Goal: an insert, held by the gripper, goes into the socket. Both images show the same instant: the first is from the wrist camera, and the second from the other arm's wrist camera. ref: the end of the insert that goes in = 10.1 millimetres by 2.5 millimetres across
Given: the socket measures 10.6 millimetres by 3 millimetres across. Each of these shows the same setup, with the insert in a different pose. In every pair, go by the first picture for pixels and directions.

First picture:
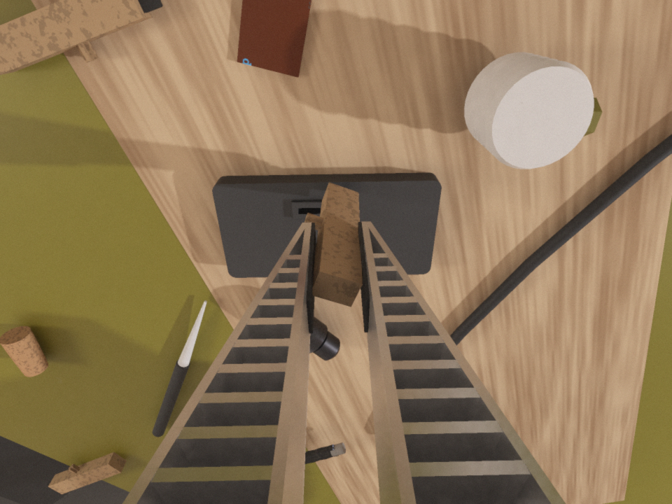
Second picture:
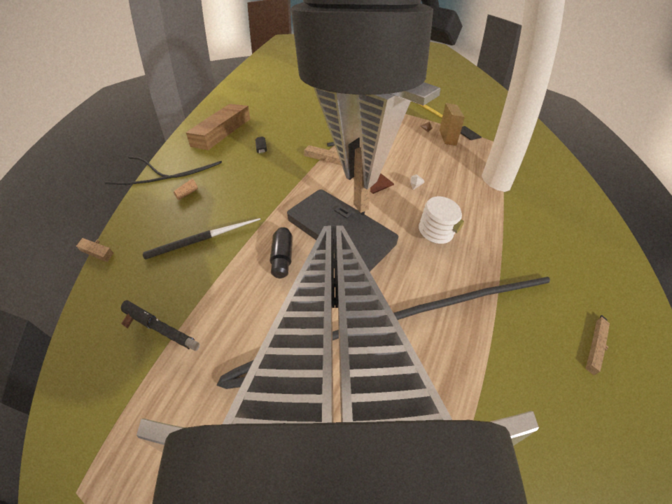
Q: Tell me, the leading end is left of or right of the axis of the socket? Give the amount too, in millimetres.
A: 12.9 mm right
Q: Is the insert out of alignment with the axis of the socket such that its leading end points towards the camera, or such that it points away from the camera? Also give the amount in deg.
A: 2° towards
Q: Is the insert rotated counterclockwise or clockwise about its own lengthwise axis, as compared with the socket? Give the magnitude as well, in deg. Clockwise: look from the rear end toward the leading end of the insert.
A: 21° clockwise
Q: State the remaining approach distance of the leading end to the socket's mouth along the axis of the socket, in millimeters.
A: 0.3 mm

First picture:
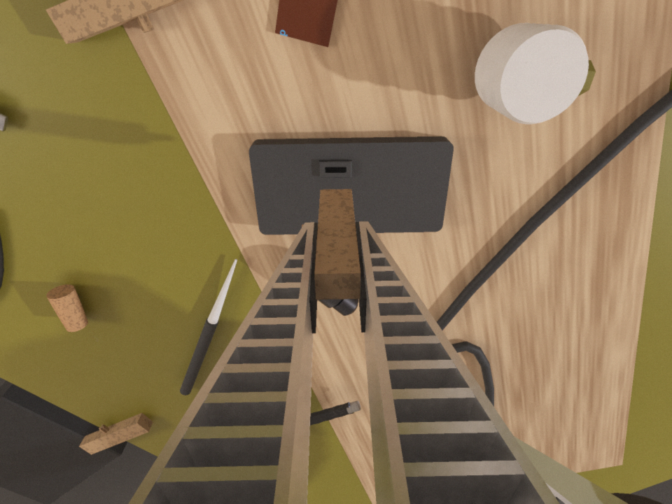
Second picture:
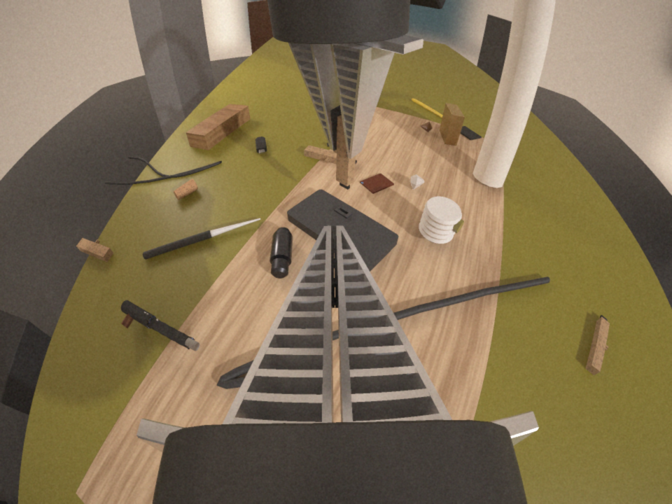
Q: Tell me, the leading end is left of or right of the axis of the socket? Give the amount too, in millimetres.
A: 0.0 mm
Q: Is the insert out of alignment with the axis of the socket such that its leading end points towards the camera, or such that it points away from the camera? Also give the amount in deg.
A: 0°
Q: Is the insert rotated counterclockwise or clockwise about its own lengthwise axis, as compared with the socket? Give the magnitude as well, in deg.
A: 0°
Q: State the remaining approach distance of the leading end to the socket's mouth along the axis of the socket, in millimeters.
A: 29.5 mm

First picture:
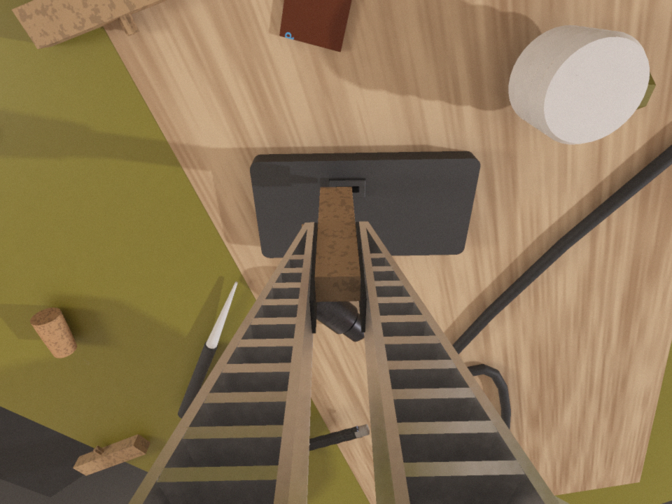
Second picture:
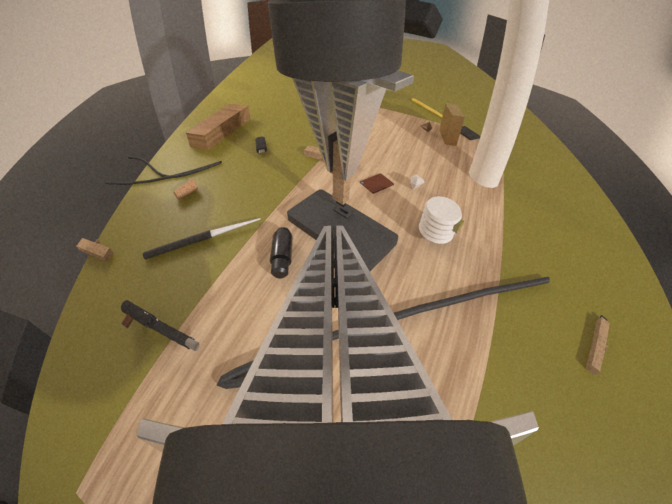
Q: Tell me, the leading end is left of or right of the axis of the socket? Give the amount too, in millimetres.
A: 5.0 mm left
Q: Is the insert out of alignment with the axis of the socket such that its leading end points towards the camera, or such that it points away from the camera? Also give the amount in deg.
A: 0°
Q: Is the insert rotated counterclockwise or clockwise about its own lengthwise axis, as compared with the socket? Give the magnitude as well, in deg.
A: 0°
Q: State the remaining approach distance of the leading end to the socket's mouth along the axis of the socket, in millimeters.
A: 4.1 mm

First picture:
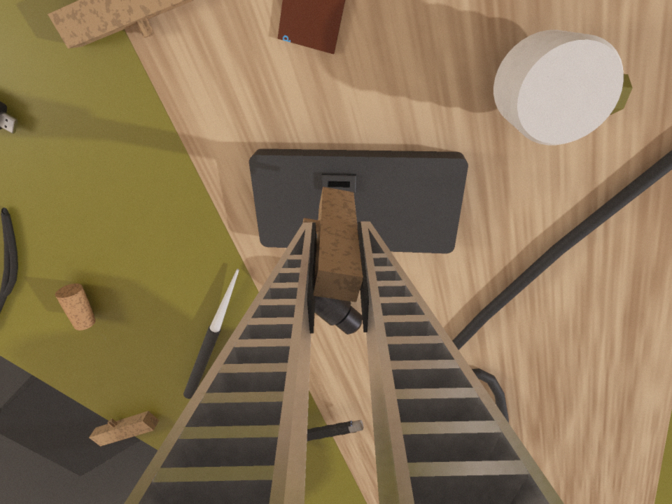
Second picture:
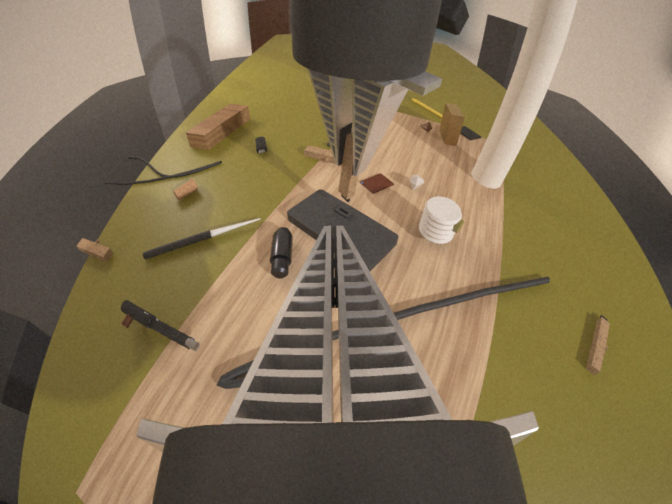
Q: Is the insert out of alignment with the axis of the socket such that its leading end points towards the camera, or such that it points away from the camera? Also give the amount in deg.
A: 2° away
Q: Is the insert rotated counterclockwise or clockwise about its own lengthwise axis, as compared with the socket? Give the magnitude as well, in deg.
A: 12° clockwise
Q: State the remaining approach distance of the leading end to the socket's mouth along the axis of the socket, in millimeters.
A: 14.5 mm

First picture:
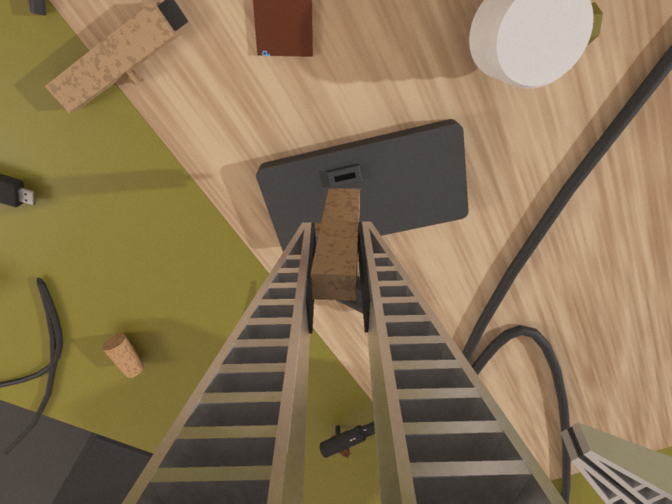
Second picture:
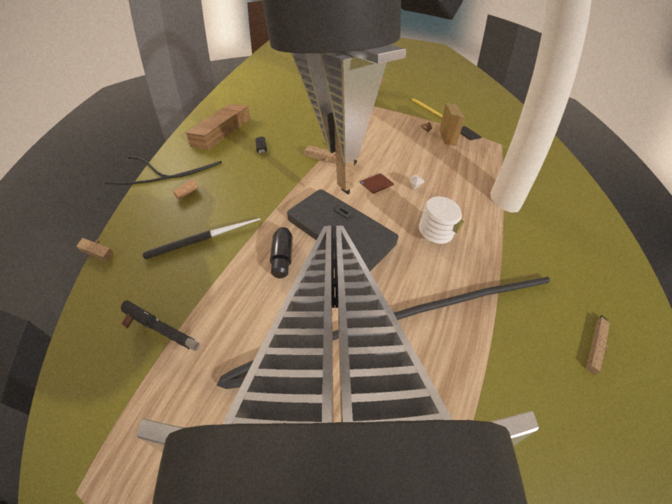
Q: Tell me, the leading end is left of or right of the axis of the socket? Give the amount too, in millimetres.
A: 0.4 mm left
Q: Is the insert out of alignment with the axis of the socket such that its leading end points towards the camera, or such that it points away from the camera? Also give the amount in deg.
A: 0°
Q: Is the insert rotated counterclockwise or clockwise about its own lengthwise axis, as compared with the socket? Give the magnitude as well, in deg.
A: 12° clockwise
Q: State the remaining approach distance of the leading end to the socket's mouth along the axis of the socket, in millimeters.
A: 22.8 mm

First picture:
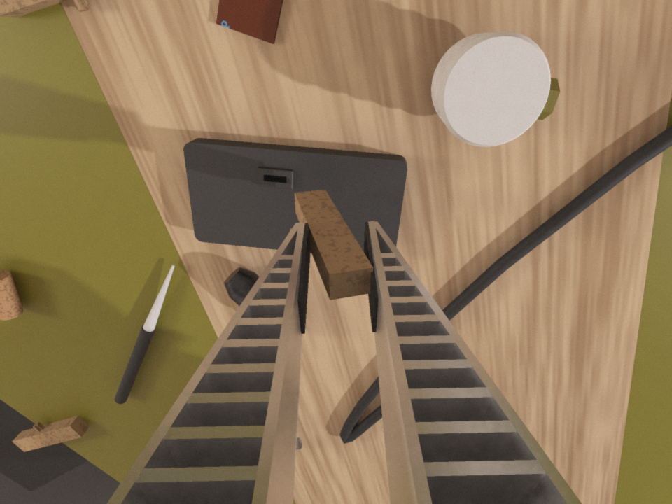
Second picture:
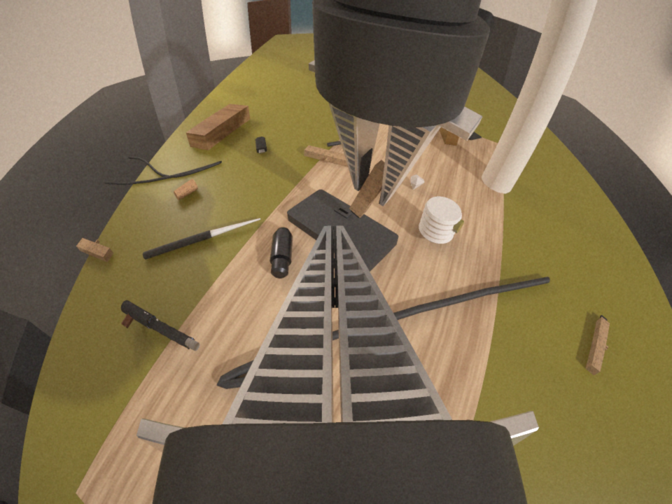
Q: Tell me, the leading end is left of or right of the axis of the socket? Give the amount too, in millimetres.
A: 16.1 mm right
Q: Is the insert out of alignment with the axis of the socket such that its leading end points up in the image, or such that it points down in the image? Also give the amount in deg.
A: 3° up
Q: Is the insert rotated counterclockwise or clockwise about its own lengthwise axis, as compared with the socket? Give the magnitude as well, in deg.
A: 4° counterclockwise
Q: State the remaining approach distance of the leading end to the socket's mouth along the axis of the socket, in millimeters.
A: 8.7 mm
